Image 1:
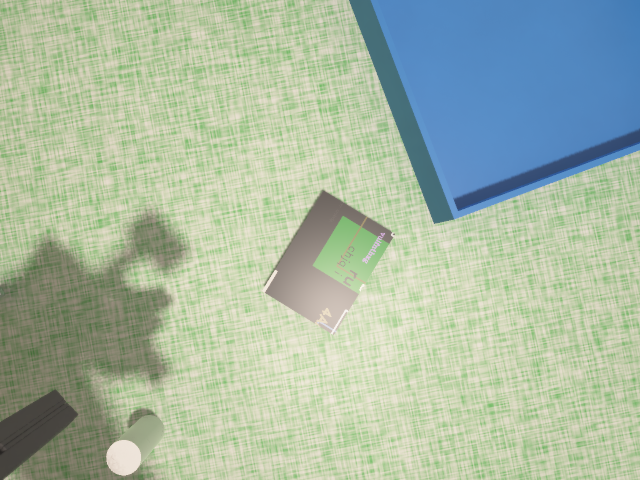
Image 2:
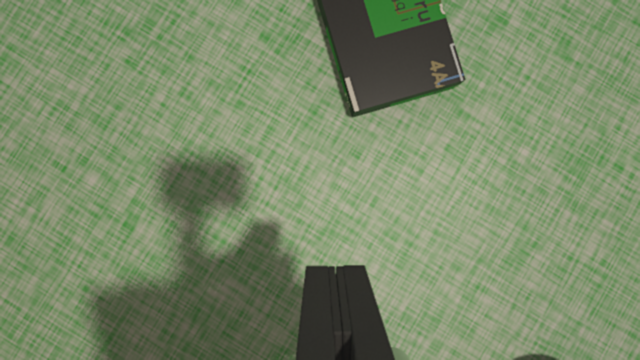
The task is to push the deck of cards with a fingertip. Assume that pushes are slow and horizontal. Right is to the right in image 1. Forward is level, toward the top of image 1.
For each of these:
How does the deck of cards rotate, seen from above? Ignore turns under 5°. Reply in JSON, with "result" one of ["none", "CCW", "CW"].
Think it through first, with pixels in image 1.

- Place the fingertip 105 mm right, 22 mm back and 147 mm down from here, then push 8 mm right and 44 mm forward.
Center of mass: (328, 262)
Path: (312, 362) to (322, 306)
Looking along the push, its line passes 2 mm right of the center of mass.
That leaves almost no lever to turn it.
Answer: {"result": "none"}
